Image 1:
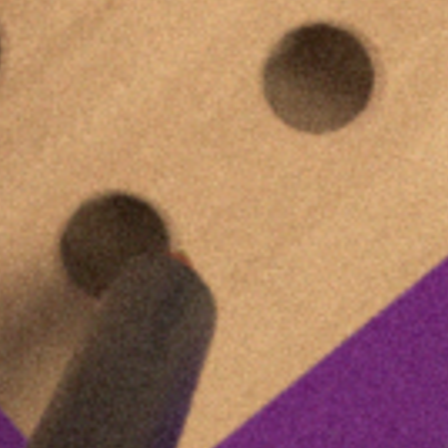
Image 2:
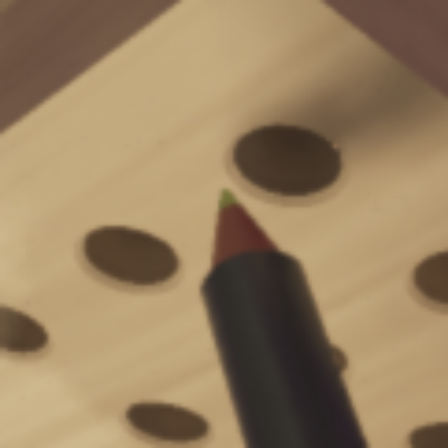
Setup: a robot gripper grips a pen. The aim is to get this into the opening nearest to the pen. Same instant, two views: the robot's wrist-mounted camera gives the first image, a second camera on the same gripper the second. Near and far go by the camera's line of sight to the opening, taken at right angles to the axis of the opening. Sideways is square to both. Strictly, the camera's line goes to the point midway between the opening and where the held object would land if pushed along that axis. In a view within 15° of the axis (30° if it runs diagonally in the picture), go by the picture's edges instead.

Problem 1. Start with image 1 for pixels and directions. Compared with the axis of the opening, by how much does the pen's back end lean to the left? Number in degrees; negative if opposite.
18.5

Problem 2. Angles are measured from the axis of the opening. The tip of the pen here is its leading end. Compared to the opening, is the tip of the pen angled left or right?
Right.

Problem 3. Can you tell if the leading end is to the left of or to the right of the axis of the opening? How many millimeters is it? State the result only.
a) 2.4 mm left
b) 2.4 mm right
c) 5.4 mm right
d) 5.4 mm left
c

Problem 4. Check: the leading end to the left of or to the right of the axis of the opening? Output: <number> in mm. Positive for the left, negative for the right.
-5.4

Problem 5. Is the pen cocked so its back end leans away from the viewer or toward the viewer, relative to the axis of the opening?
Toward
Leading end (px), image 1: x=183, y=255
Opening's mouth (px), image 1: x=116, y=251
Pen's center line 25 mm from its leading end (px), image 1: x=127, y=390
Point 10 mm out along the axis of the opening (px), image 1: x=134, y=302
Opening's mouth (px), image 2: x=286, y=167
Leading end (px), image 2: x=225, y=192
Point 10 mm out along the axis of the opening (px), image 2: x=274, y=250
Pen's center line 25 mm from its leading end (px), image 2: x=293, y=410
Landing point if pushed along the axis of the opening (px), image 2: x=229, y=171
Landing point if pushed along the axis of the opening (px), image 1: x=177, y=242
